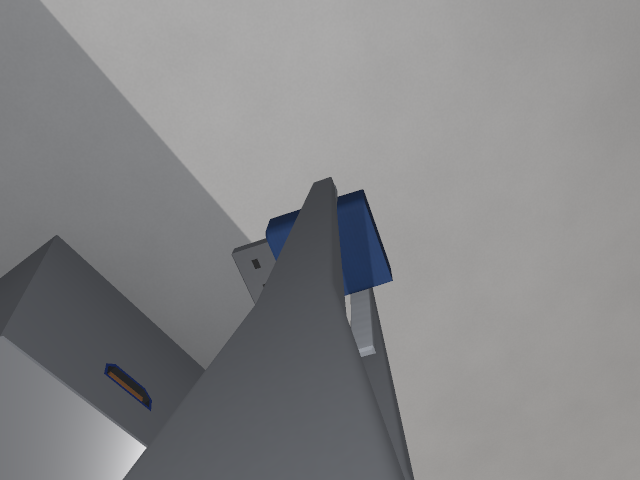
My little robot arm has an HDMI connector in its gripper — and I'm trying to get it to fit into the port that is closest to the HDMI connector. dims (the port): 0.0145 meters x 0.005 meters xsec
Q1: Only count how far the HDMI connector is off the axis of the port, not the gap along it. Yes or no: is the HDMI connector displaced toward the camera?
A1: Yes

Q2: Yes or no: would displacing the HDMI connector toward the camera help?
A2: No

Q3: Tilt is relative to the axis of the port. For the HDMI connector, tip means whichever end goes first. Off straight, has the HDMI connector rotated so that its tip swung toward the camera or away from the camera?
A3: Away from the camera

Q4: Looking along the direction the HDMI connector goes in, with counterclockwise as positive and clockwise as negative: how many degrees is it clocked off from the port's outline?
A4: -7.5°

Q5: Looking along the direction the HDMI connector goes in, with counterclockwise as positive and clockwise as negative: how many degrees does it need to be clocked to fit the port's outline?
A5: 7.5°

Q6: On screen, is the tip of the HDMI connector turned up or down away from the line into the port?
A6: up
